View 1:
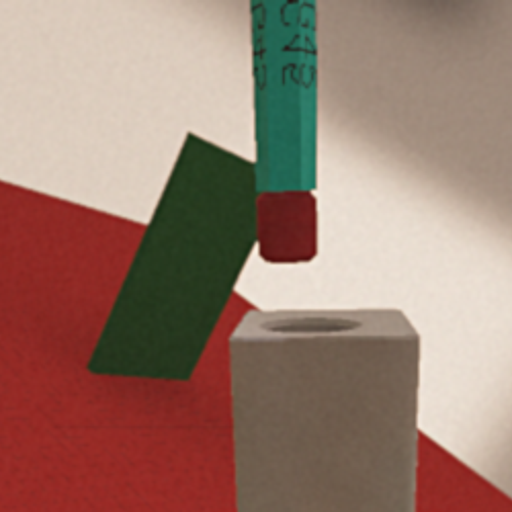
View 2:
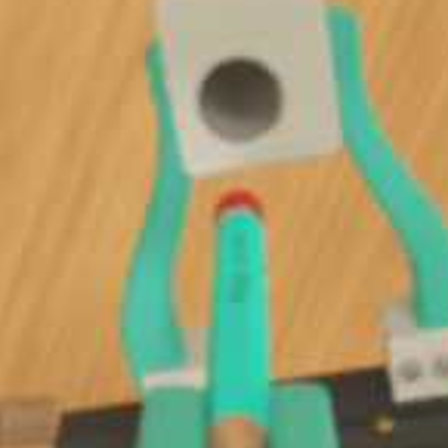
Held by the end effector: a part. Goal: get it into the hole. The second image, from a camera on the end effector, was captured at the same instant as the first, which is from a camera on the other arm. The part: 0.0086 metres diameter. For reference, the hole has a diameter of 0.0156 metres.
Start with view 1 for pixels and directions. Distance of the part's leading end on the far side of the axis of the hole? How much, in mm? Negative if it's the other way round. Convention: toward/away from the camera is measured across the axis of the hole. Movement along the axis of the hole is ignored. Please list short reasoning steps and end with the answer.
View 1: leading end at (288, 262), hole at (310, 325)
View 2: leading end at (239, 210), hole at (239, 103)
Let g be the gap along the axis, d the offset away from view 1's camera, and s the offset to the right in view 1
s ≈ -3.3 mm
In view 1 it looks 8.9 mm out along the axis: 0.99 g + 0.14 d = 8.9
In view 2 it looks 18.8 mm out along the axis: 0.25 g - 0.95 d - 0.21 s = 18.8
Solving: g = 11.3 mm, d = -16.1 mm
Final answer: -16.1

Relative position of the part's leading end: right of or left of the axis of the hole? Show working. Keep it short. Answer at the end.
Leading end at (288, 262), hole at (310, 325)
Gap along the axis ≈ 11.3 mm
Pushed straight in, it lands at (289, 341)
Its miss has a component of 20.7 px left
Scale that way ≈ 6.3 px/mm
Offset = 20.7 / 6.3 = 3.3 mm
Final answer: left

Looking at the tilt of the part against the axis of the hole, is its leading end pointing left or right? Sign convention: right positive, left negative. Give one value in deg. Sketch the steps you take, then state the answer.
Leading end at (288, 262)
30 mm back along its center line: (283, 23)
If it were straight, that would be at (283, 23)
The difference has a component of 0.0 px left
At about 7.66 px/mm, that's 0.0 / 7.66 = 0.0 mm
Its rear end leans asin(0.0 / 30) = 0° that way
Final answer: 0
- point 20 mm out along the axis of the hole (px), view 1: (309, 198)
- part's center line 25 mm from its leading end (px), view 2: (238, 263)
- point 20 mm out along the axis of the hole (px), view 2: (239, 134)
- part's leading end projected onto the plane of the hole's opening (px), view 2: (239, 190)

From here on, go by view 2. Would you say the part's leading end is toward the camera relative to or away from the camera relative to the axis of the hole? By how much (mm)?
away, 16.5 mm
